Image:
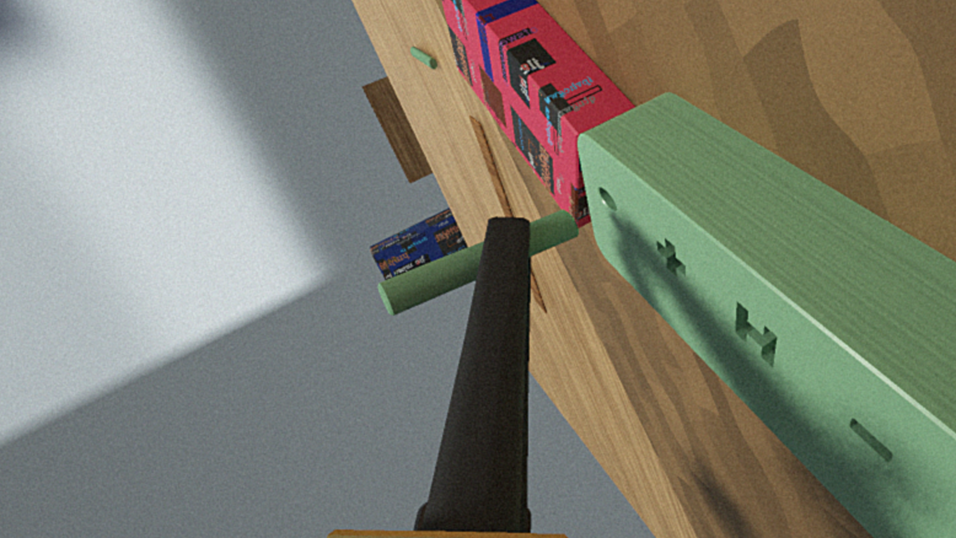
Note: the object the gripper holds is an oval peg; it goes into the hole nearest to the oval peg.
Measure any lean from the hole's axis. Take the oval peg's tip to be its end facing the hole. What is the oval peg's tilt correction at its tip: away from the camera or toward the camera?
The tip needs 9° toward the camera.
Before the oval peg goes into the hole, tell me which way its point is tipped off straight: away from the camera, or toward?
Away
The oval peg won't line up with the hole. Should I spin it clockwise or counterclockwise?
Spin it 21° counterclockwise.
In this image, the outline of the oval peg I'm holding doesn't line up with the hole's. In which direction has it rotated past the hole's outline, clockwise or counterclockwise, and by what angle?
Clockwise, 21°.
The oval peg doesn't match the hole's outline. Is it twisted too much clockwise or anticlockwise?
clockwise
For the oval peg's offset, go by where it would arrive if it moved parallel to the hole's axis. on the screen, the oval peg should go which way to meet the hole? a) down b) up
b
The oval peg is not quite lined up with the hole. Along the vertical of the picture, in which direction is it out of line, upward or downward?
Downward
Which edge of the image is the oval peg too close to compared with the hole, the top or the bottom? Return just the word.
bottom
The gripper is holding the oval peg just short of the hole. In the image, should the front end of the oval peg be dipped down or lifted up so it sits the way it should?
up
